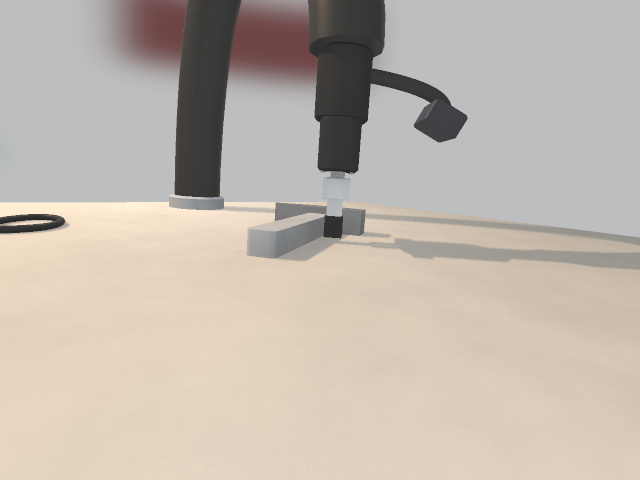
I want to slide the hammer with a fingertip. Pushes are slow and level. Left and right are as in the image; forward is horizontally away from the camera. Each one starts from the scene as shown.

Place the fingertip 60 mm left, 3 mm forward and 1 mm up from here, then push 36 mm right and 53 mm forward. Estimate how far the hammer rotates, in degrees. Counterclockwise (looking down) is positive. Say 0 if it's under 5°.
19

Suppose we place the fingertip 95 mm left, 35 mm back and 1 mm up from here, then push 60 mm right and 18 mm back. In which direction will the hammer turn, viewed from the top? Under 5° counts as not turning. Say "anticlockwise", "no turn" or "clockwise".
anticlockwise

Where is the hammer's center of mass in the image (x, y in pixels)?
(323, 219)

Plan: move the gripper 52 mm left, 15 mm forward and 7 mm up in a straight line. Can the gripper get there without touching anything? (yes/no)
no

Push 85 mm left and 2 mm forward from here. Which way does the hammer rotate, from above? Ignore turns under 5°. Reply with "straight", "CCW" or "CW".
CW

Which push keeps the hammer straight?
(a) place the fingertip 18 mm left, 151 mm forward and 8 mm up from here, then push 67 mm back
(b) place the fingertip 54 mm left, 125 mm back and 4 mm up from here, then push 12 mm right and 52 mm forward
(b)
